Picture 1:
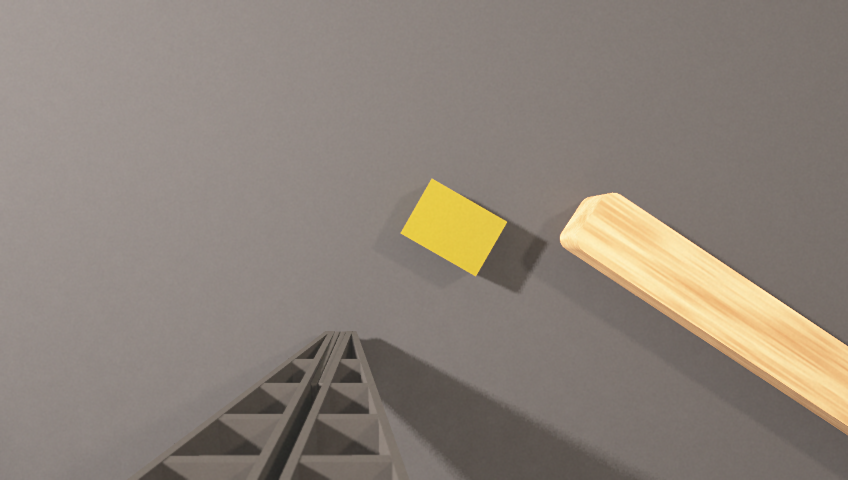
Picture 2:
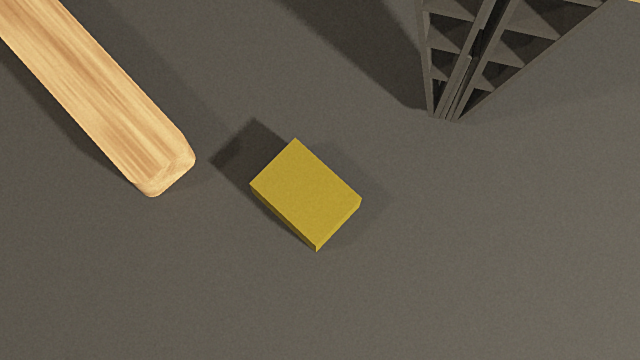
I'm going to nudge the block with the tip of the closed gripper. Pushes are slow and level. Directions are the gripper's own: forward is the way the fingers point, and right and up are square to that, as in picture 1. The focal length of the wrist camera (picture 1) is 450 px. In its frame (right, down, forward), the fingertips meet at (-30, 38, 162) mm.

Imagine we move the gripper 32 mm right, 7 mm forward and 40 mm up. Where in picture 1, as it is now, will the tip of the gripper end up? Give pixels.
(430, 232)

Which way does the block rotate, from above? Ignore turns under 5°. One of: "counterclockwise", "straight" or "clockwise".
clockwise
